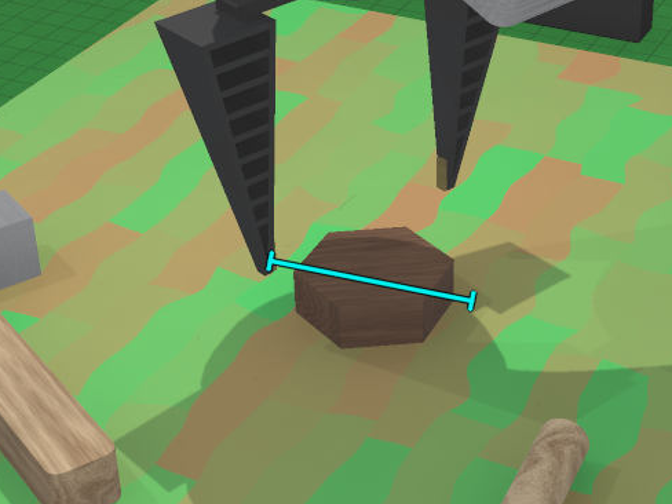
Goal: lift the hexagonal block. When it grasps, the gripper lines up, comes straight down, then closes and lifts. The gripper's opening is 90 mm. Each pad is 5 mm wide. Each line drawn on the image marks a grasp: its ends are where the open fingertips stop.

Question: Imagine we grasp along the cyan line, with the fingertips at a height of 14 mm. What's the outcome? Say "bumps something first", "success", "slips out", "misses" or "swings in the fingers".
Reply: success
